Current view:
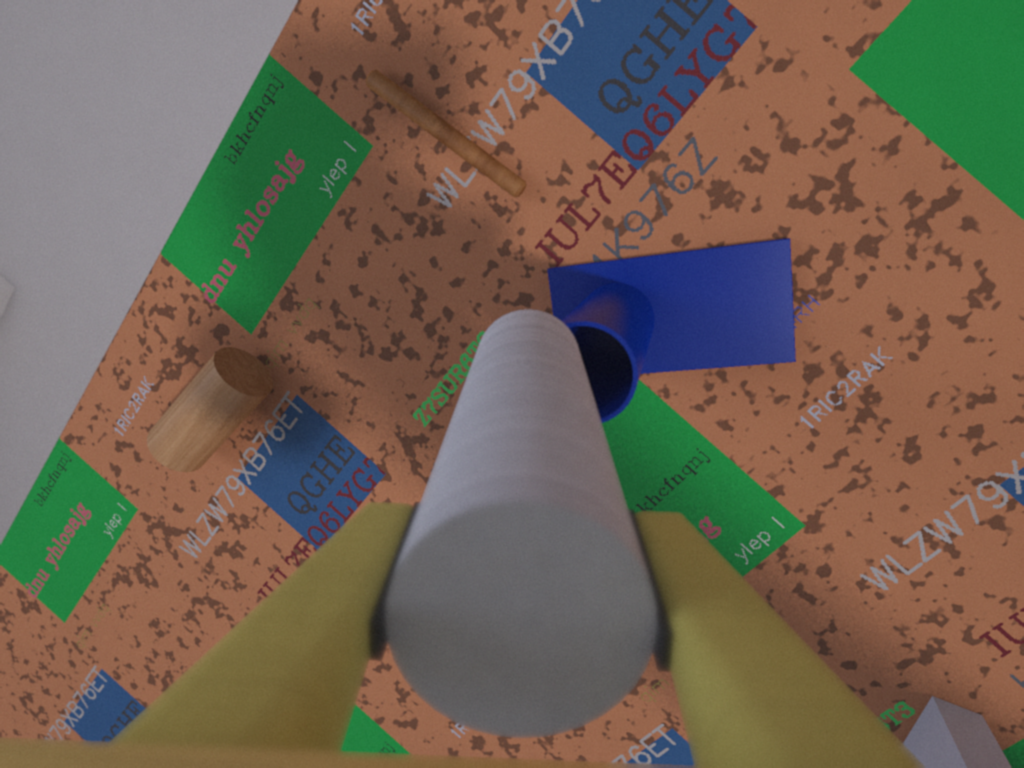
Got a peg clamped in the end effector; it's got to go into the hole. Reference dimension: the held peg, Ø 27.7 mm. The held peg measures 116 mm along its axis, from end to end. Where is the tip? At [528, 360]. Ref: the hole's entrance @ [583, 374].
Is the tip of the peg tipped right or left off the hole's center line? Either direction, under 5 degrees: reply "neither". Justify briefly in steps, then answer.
Tip at [528, 360]
50 mm back along its center line: [526, 419]
If it were straight, that would be at [471, 416]
The difference has a component of 53.9 px right
At about 4.86 px/mm, that's 53.9 / 4.86 = 11.1 mm
Its rear end leans asin(11.1 / 50) = 13° that way, so its tip points left
=> Left

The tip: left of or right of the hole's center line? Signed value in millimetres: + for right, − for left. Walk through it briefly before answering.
Tip at [528, 360], hole at [583, 374]
Gap along the axis ≈ 11.8 mm
Pushed straight in, it lands at [537, 351]
Its miss has a component of 46.3 px left
Scale that way ≈ 3.46 px/mm
Offset = 46.3 / 3.46 = 13.4 mm
=> -13.4

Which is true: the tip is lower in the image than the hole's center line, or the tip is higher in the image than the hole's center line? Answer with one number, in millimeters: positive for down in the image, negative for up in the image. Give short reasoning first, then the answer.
Tip at [528, 360], hole at [583, 374]
Gap along the axis ≈ 11.8 mm
Pushed straight in, it lands at [537, 351]
Its miss has a component of 20.5 px up in the image
Scale that way ≈ 3.41 px/mm
Offset = 20.5 / 3.41 = 6.0 mm
=> -6.0

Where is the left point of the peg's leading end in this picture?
[477, 360]

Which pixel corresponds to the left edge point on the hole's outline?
[535, 371]

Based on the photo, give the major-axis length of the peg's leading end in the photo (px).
102 px

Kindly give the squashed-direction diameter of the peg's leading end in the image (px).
99 px

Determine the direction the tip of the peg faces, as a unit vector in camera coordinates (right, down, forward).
[0.03, -0.27, 0.96]

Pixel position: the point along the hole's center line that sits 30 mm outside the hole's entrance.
[564, 404]
